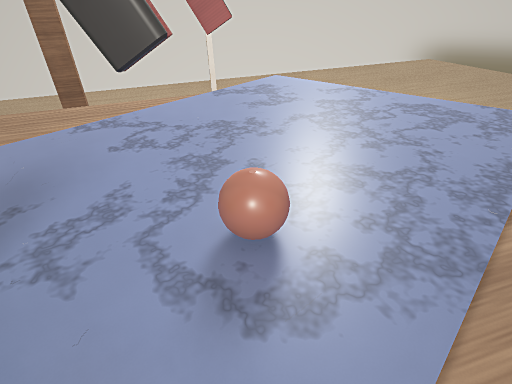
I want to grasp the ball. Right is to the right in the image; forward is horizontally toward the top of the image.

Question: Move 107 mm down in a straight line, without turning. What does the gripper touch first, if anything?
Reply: The table
